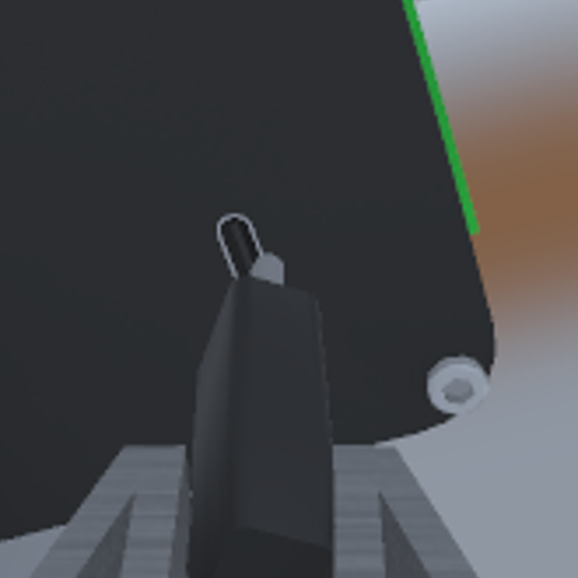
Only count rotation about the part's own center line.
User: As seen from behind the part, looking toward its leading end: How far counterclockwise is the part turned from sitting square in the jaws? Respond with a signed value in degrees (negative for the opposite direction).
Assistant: -20
